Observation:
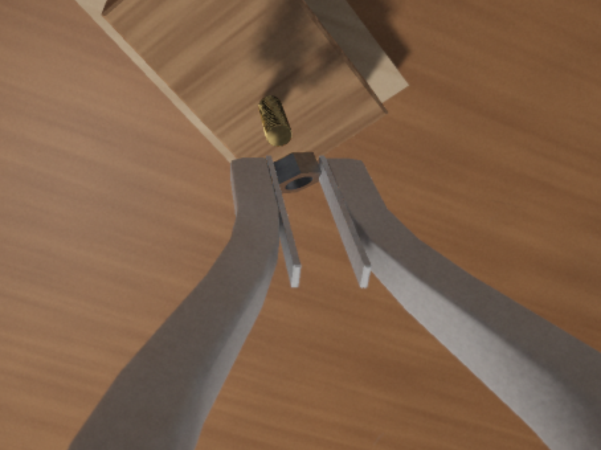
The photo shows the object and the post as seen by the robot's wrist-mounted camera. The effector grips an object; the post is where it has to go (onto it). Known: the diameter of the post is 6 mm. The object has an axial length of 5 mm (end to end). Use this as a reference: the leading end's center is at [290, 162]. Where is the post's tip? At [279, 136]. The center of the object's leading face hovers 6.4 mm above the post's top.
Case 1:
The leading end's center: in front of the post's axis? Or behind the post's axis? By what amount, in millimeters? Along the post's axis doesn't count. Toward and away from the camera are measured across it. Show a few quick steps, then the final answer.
Leading end at [290, 162], post at [279, 136]
Gap along the axis ≈ 6.4 mm
Pushed straight on, it lands at [285, 146]
Its miss has a component of 11.8 px away from the viewer
Scale that way ≈ 3.74 px/mm
Offset = 11.8 / 3.74 = 3.2 mm
So: 3.2 mm behind
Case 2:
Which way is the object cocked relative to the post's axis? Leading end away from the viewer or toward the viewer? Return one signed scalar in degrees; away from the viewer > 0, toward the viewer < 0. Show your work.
If it were straight, the object would be seen about 35° from end-on
It's seen about 70° from end-on
Its tail end leans 70 - 35 = 35° away from the viewer, so its leading end points toward the viewer
So: -35
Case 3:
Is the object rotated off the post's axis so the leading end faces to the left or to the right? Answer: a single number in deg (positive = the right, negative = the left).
-4
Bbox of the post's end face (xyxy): [266, 125, 292, 147]
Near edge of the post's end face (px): [276, 125]
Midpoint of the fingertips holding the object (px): [294, 164]
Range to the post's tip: 13.1 cm
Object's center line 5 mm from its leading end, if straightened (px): [294, 175]
